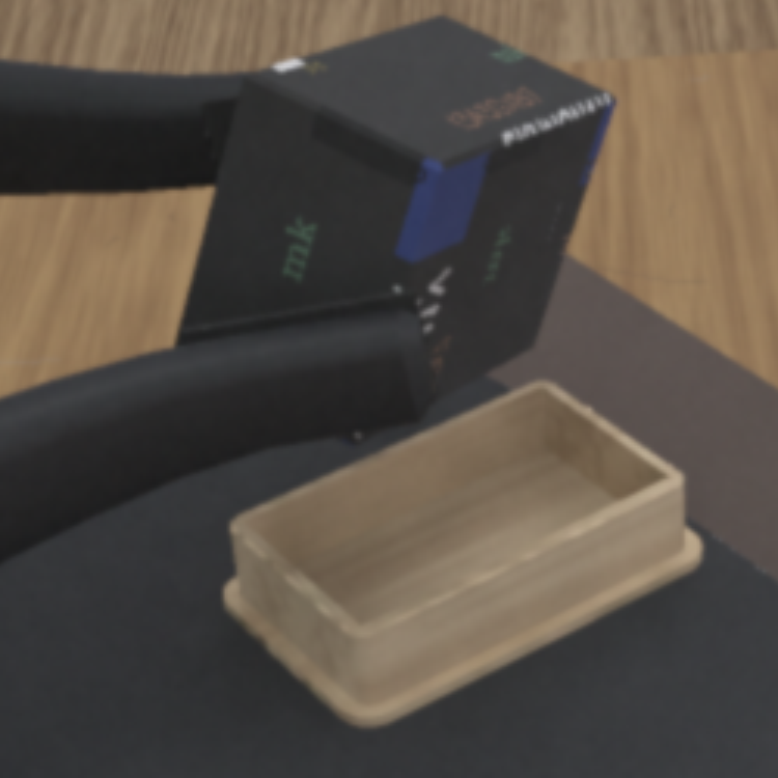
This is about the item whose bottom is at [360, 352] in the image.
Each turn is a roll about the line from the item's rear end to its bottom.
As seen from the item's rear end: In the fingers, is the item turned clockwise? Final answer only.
Yes

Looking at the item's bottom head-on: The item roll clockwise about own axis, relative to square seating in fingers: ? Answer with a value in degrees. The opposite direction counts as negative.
-34

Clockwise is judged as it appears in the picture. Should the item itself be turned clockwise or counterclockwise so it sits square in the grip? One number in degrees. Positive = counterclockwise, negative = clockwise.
34
